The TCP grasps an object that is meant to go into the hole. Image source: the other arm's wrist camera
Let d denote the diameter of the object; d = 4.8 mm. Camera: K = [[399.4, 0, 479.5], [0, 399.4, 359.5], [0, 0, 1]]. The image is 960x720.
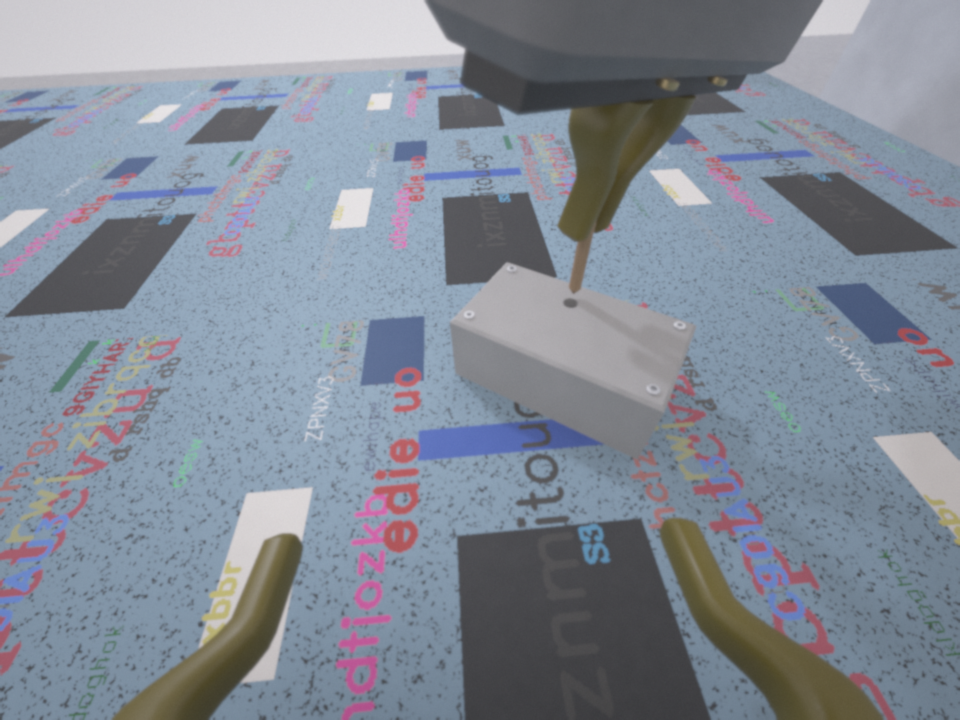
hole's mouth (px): [570, 303]
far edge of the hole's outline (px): [571, 298]
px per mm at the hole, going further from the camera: 1.7
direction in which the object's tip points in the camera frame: [0.02, 0.64, 0.77]
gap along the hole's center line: 2.1 mm
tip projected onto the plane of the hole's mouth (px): [572, 297]
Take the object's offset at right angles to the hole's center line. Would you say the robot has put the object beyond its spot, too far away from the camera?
Yes
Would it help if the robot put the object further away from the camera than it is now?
No
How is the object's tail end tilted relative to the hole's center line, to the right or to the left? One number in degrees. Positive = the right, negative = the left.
1
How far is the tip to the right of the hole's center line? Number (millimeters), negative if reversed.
0.4
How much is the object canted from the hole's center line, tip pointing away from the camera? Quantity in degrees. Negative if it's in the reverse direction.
1
